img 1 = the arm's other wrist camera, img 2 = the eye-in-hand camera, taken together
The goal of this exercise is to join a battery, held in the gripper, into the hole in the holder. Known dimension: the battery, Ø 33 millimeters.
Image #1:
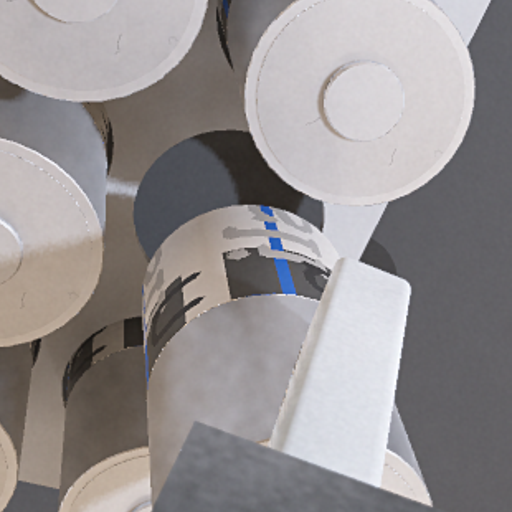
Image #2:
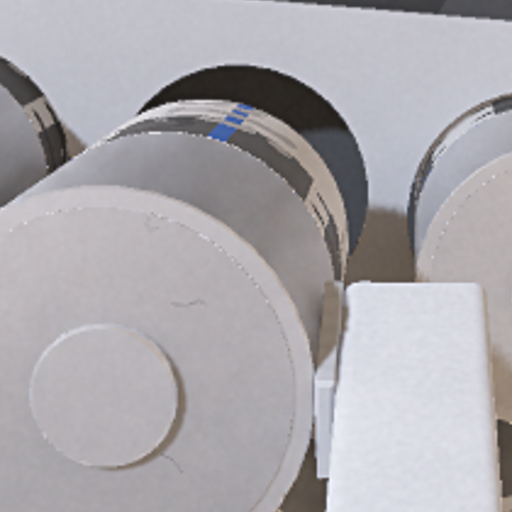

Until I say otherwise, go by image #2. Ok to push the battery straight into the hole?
Yes. It's lined up and straight, so guide it straight in.
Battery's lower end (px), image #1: (247, 296)
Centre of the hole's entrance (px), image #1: (231, 219)
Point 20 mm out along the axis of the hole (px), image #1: (240, 269)
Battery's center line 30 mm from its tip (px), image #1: (268, 399)
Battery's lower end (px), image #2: (207, 238)
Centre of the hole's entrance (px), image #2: (239, 193)
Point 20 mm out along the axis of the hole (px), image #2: (221, 222)
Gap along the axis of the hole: 30.3 mm
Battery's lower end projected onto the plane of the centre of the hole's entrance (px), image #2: (236, 192)
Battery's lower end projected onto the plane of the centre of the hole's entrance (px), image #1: (231, 218)

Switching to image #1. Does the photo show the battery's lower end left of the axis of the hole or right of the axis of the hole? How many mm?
Right, 0.2 mm

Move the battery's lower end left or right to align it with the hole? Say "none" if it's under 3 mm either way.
none
